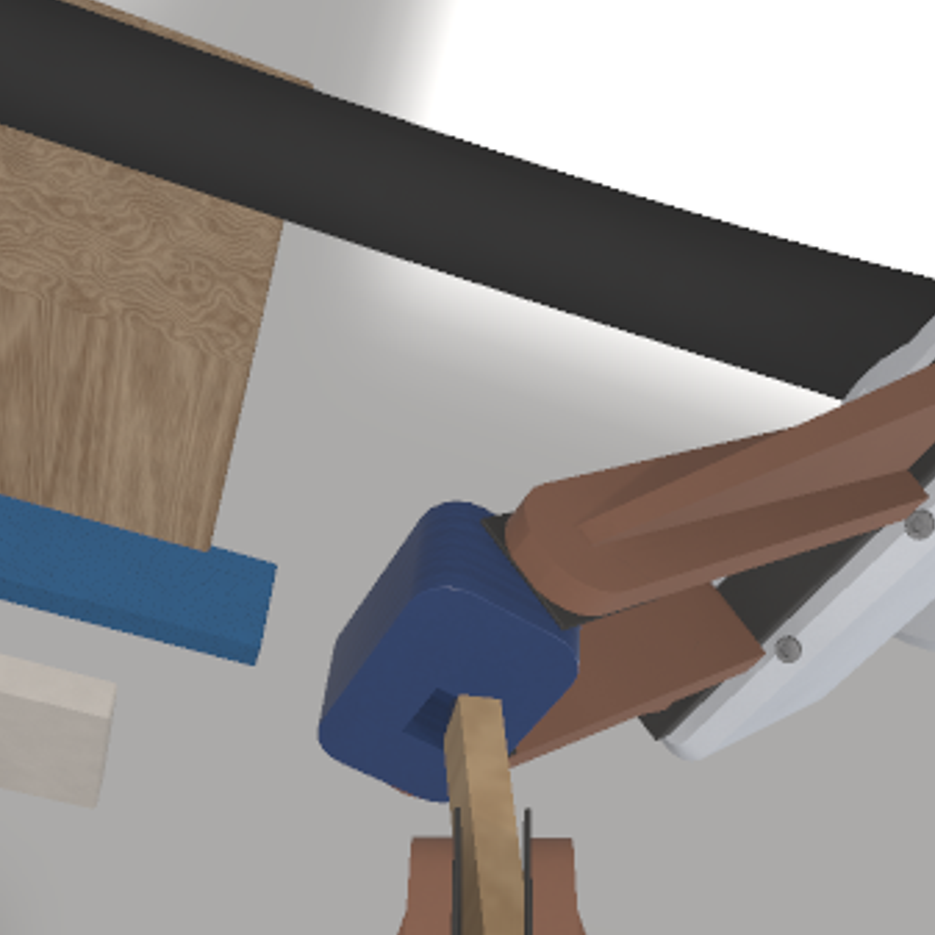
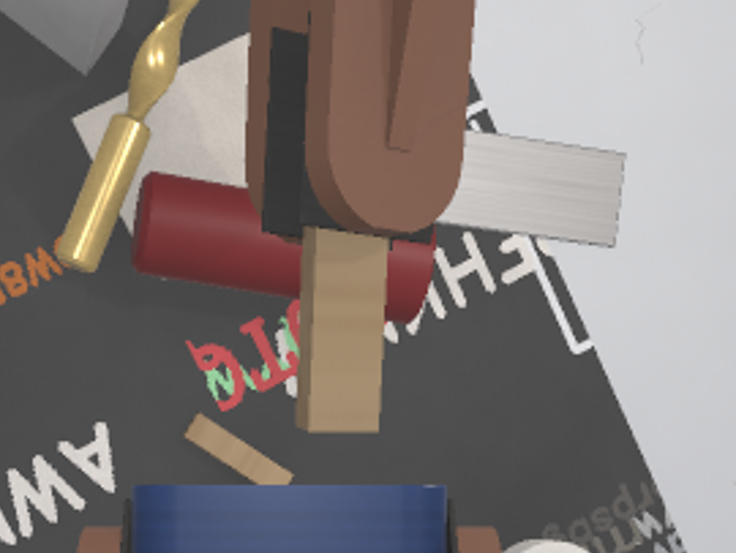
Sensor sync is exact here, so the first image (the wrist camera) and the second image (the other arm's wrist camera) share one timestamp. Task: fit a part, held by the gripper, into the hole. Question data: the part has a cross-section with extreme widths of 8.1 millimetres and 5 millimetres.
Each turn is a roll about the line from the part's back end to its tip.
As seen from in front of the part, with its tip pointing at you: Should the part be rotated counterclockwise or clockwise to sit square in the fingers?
Clockwise
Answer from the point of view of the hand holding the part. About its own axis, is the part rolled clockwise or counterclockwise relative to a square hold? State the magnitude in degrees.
Clockwise, 14.5°
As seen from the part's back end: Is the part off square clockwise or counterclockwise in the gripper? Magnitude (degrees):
Clockwise, 14.5°
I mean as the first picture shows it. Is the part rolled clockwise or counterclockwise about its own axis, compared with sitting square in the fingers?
Clockwise
